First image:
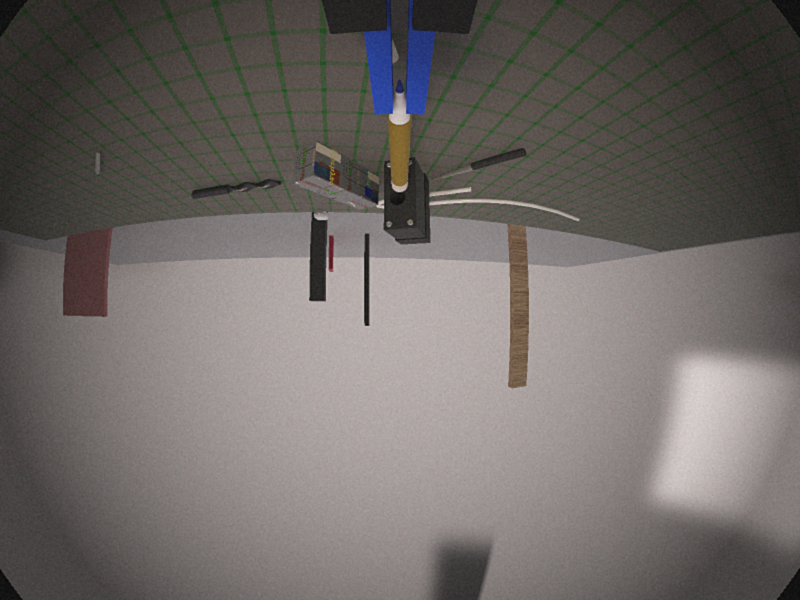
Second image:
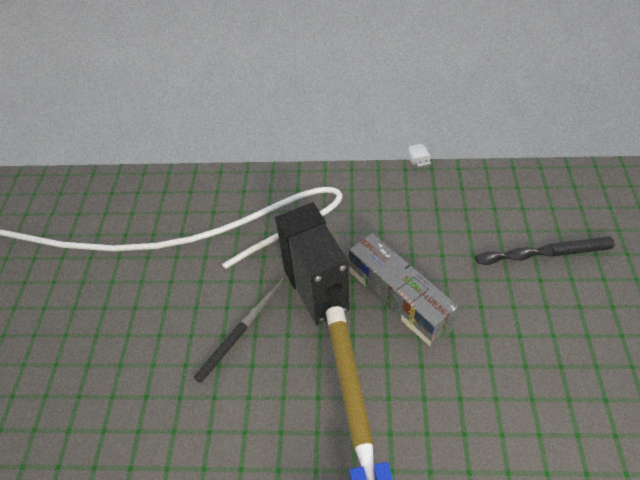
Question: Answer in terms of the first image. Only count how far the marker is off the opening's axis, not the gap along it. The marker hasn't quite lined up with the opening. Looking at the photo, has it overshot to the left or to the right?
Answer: It has overshot to the right.
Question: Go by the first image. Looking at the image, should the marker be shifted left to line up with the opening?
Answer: Yes
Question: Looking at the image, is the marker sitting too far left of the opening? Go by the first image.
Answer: No
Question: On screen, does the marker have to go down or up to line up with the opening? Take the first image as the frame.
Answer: Down
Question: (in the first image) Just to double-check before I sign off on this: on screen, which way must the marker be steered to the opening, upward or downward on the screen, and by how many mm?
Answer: Downward, 7 mm
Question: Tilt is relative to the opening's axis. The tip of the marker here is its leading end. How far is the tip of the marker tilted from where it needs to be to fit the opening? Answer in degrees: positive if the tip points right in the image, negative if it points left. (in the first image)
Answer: -16°
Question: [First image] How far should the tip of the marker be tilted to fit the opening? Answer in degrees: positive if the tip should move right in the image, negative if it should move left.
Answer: +16°
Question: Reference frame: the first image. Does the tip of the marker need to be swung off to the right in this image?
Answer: Yes.
